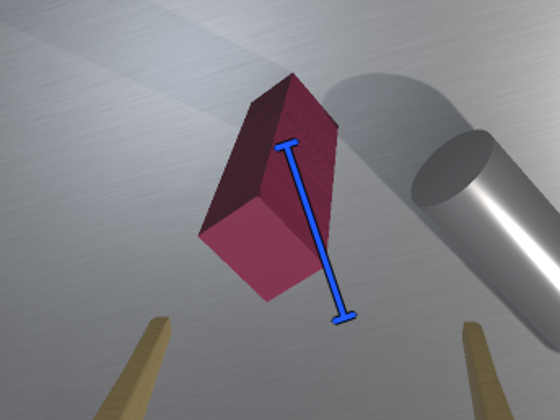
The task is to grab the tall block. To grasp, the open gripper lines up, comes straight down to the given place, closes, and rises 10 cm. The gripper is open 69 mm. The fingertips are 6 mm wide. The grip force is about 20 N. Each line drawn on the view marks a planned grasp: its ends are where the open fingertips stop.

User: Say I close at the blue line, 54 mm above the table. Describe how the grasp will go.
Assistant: A finger hits the tall block on the way in.
